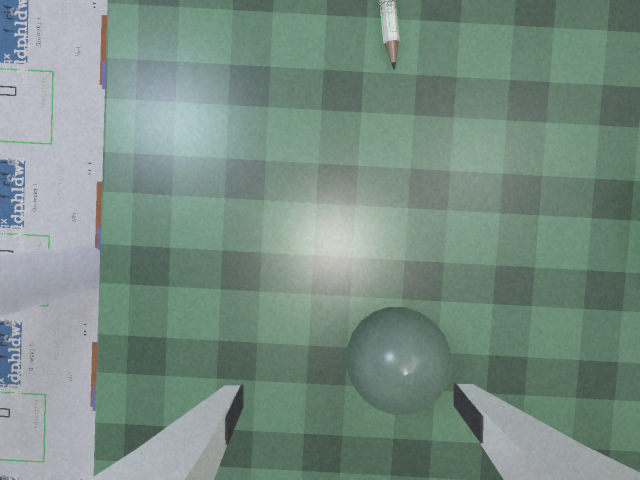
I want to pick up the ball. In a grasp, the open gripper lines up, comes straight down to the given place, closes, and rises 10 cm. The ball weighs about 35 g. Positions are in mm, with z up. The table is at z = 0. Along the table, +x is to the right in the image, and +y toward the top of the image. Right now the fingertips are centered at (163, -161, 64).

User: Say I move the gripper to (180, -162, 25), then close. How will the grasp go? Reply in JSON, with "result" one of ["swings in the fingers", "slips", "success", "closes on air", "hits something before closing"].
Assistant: {"result": "success"}

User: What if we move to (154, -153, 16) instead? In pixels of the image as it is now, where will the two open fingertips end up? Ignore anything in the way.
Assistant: (242, 336) and (402, 335)

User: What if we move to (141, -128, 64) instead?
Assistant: (182, 306) and (394, 305)

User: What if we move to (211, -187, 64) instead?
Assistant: (372, 464) and (581, 463)
